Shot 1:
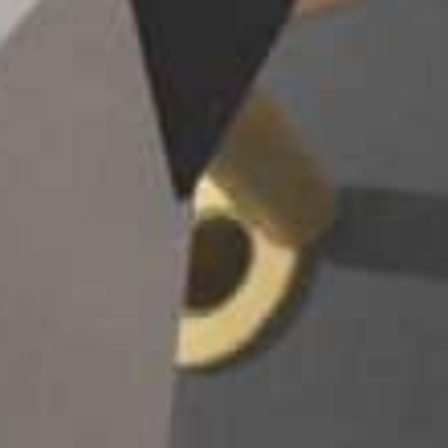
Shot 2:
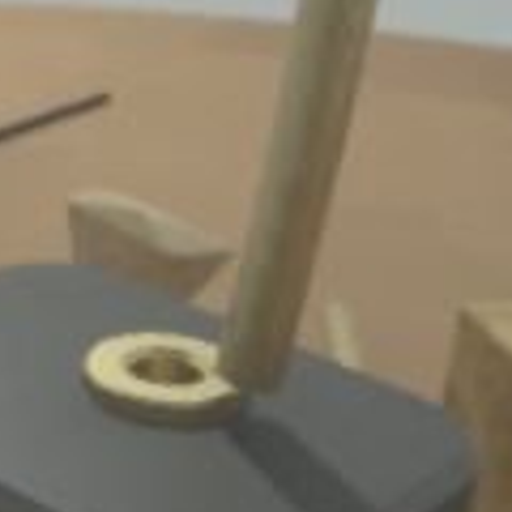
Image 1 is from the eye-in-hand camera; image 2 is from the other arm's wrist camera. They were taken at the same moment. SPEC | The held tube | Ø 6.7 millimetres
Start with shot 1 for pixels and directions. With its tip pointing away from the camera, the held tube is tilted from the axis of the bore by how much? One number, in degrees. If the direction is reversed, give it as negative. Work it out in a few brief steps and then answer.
Tip at [298, 208]
10 mm back along its center line: [269, 173]
If it were straight, that would be at [260, 189]
The difference has a component of 0.1 px toward the camera
At about 10.84 px/mm, that's 0.1 / 10.84 = 0.0 mm
Its rear end leans asin(0.0 / 10) = 0° that way
Answer: 0

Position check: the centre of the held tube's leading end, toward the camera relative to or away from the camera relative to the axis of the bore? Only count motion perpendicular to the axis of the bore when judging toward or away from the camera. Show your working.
Shot 1: tip at [298, 208], bore at [205, 261]
Shot 2: tip at [248, 377], bore at [166, 365]
Let g be the gap along the axis, d the offset away from shot 1's camera, and s the offset downward in shot 1
s ≈ -6.3 mm
In shot 1 it looks -5.4 mm out along the axis: 0.4 g + 0.92 d + 0.05 s = -5.4
In shot 2 it looks -0.3 mm out along the axis: 0.91 g + 0.4 d - 0.11 s = -0.3
Solving: g = 1.7 mm, d = -6.2 mm
Answer: toward

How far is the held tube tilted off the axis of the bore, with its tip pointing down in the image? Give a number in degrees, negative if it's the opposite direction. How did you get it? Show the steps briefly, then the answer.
Tip at [298, 208]
10 mm back along its center line: [269, 173]
If it were straight, that would be at [260, 189]
The difference has a component of 18.0 px up in the image
At about 13.96 px/mm, that's 18.0 / 13.96 = 1.3 mm
Its rear end leans asin(1.3 / 10) = 7° that way, so its tip points down in the image
Answer: 7
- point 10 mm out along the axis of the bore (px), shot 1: [160, 245]
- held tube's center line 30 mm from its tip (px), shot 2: [324, 65]
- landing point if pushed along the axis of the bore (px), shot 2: [245, 394]
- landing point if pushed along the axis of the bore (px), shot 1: [304, 212]

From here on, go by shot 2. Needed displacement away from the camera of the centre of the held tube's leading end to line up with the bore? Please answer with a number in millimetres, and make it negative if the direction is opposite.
4.2

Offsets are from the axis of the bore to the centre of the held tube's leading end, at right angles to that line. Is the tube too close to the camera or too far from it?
Too close
